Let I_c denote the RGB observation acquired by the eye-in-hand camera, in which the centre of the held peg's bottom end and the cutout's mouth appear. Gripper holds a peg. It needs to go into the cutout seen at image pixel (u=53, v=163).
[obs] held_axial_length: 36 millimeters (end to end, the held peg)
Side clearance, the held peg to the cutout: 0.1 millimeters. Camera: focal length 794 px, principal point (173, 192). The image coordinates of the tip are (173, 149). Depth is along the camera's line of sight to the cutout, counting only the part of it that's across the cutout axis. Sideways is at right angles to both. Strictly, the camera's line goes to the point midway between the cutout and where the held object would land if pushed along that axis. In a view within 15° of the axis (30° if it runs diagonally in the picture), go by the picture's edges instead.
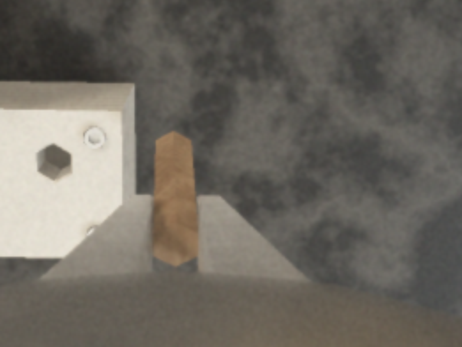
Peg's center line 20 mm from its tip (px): (174, 196)
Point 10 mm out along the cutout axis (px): (44, 177)
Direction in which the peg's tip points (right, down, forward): [-0.01, -0.45, 0.89]
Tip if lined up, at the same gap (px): (45, 175)
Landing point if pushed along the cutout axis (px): (175, 138)
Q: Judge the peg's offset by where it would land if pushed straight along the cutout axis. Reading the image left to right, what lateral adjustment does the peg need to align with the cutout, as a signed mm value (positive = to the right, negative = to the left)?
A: -21.2 mm
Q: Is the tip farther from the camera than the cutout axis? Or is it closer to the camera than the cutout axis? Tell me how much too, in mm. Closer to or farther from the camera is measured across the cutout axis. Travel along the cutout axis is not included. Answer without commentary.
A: 15.3 mm closer
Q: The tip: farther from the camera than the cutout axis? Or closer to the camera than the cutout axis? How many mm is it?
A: 15.3 mm closer
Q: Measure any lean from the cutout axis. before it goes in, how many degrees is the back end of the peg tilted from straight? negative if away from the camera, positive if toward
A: -7°
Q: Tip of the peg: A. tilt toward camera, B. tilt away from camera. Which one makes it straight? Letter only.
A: B
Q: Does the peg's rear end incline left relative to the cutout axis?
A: No
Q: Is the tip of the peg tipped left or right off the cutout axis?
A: Left
